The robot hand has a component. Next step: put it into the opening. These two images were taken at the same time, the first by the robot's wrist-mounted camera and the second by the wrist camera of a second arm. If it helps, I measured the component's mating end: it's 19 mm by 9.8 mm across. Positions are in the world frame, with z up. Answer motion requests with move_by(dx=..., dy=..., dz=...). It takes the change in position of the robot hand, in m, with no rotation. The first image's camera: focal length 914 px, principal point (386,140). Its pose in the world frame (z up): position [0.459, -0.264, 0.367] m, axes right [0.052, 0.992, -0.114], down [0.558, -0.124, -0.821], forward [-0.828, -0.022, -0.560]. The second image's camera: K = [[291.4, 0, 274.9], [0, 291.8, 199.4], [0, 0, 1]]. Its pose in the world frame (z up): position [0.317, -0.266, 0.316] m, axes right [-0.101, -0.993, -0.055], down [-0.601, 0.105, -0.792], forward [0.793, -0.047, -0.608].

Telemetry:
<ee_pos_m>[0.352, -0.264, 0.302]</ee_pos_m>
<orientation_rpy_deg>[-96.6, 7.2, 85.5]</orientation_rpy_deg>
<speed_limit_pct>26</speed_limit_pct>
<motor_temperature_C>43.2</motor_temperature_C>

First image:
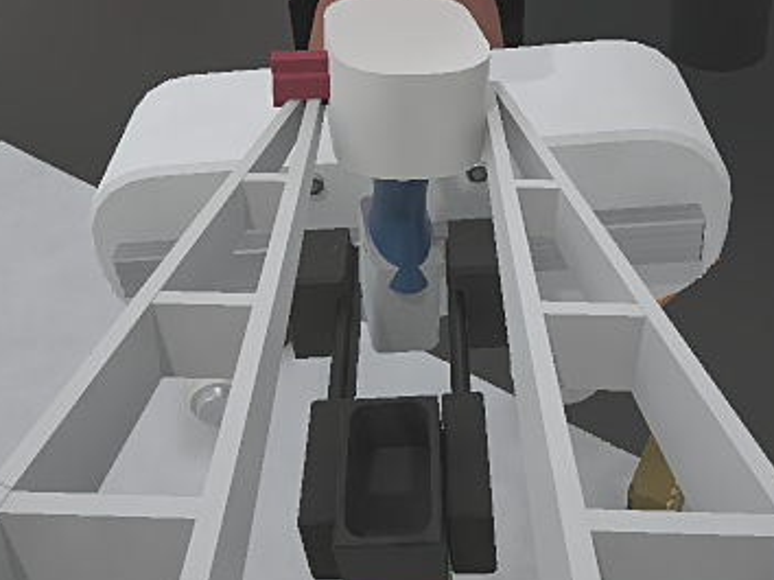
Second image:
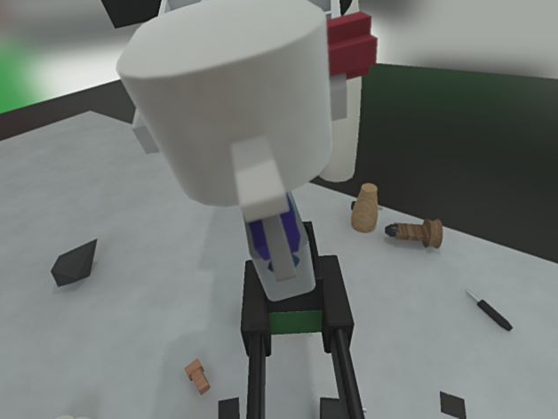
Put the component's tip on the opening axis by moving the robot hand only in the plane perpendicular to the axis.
move_by(dx=0.017, dy=-0.004, dz=-0.001)

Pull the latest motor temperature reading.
43.2 C
